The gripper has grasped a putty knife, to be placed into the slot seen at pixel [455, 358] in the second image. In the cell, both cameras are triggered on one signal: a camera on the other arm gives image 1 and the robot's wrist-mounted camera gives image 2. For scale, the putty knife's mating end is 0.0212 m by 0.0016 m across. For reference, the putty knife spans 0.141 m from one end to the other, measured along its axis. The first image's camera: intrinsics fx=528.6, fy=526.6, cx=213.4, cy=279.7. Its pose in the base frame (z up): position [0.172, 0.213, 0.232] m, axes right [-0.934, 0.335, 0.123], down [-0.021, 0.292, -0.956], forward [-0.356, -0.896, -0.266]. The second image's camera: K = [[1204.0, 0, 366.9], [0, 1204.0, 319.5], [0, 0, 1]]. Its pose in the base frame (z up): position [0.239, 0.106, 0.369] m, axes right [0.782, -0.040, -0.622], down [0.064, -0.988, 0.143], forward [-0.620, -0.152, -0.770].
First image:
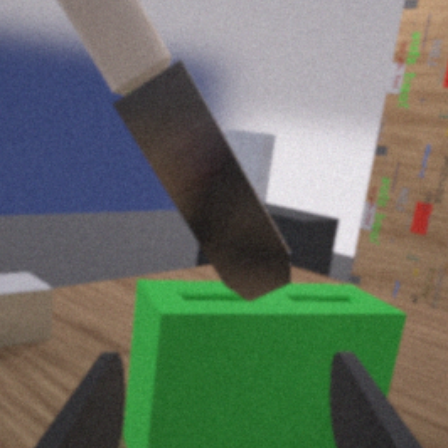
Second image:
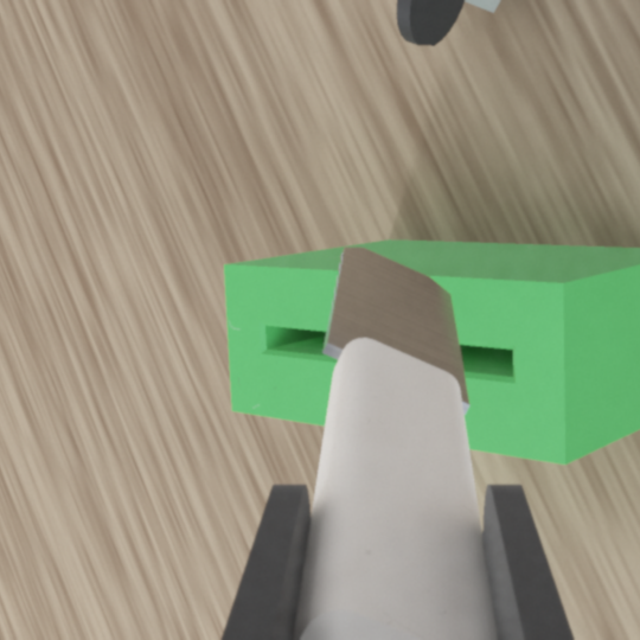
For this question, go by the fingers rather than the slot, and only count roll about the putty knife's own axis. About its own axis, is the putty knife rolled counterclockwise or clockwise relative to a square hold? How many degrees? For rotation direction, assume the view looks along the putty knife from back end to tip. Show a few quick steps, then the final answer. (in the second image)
Across its tip, its midline runs from (362, 249) to (429, 278)
Square in the fingers, that would run from (359, 264) to (432, 264)
So it's rolled about 25° clockwise
=> 25° clockwise
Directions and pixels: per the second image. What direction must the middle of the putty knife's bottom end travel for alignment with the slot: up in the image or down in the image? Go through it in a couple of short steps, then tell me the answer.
Tip at (396, 264), slot at (455, 358)
Gap along the axis ≈ 7.9 mm
Pushed straight in, it lands at (420, 259)
Its miss has a component of 103.8 px up in the image
Scale that way ≈ 5.2 px/mm
Offset = 103.8 / 5.2 = 20.0 mm
=> down
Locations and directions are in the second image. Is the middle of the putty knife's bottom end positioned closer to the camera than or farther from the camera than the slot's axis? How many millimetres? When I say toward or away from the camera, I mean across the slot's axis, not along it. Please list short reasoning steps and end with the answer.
The second image: tip at (396, 264), slot at (455, 358)
The first image: tip at (270, 292), slot at (220, 297)
Let g be the gap along the axis, d the offset away from the second image's camera, and s the offset downward in the second image
s ≈ -20.0 mm
In the second image it looks 5.5 mm out along the axis: 0.59 g + 0.81 d + 0.06 s = 5.5
In the first image it looks 3.3 mm out along the axis: 0.96 g + 0.18 d + 0.24 s = 3.3
Solving: g = 8.0 mm, d = 2.5 mm
=> 2.5 mm farther
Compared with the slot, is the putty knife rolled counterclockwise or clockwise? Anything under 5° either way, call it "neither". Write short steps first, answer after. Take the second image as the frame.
Across its tip, its midline runs from (362, 249) to (429, 278)
Matched to the slot, that would run from (359, 266) to (432, 261)
So it's rolled about 29° clockwise
=> clockwise
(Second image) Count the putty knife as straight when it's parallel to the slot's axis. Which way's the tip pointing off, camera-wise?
Away from the camera.
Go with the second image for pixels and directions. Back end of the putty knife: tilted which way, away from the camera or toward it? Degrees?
Toward the camera, 35°
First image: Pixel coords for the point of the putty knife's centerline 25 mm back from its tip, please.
(227, 220)
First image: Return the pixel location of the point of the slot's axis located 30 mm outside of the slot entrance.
(233, 204)
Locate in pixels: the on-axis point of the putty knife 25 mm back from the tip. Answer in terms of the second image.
(396, 298)
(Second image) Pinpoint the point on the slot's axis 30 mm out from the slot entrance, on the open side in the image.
(356, 387)
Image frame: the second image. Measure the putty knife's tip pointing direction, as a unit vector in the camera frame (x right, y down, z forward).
[0.02, -0.28, 0.96]
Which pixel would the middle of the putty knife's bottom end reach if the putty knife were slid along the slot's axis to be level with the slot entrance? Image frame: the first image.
(266, 317)
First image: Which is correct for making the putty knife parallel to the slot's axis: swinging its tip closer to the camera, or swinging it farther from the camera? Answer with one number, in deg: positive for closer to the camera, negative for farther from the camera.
10
